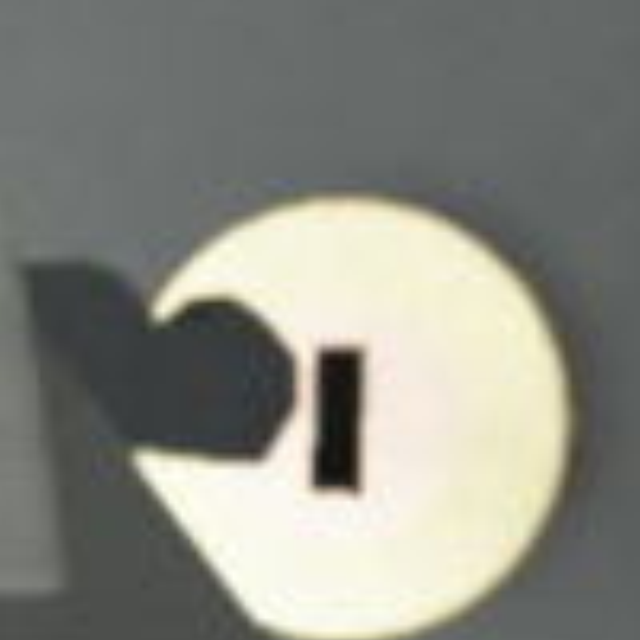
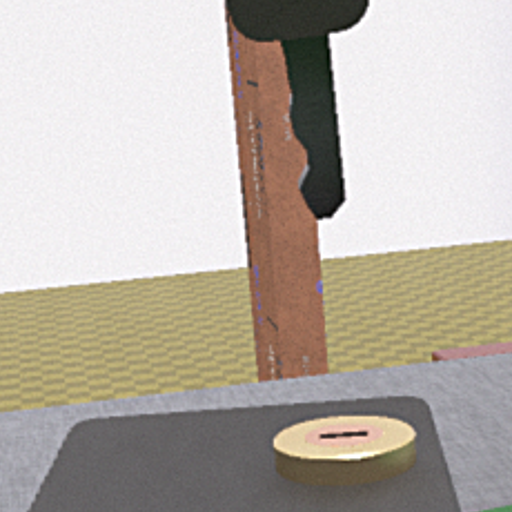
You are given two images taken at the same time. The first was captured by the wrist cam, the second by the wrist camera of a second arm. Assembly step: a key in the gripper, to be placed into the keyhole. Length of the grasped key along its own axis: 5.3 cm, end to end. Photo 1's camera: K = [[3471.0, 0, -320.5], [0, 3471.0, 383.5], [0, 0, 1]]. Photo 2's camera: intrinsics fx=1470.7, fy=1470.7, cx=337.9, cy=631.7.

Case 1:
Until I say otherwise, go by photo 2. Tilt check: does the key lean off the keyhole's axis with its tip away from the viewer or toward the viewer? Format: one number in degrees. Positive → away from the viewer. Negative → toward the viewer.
+20.2
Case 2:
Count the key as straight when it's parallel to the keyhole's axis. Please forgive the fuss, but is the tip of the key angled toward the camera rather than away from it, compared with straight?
No
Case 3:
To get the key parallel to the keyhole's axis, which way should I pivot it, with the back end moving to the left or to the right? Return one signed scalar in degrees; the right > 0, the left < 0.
+2.4
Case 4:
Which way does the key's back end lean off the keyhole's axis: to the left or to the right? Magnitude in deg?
left, 2.4°
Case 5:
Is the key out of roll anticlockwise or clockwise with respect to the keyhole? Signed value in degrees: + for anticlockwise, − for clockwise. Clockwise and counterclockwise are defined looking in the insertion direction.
+2.0
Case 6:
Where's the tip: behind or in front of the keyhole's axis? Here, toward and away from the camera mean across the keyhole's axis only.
behind
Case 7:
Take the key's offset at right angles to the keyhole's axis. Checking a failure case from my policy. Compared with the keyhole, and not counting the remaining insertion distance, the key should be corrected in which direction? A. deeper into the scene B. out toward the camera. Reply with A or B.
B
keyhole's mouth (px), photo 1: (338, 419)
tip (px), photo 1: (276, 384)
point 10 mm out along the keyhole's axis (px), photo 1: (310, 415)
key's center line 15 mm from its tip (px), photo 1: (104, 354)
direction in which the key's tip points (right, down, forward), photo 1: [0.63, 0.09, 0.77]
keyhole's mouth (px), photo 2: (344, 435)
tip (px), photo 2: (323, 216)
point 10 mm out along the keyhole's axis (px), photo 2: (340, 379)
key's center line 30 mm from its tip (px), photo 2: (303, 40)
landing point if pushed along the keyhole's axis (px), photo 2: (338, 431)
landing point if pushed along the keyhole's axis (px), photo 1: (385, 406)
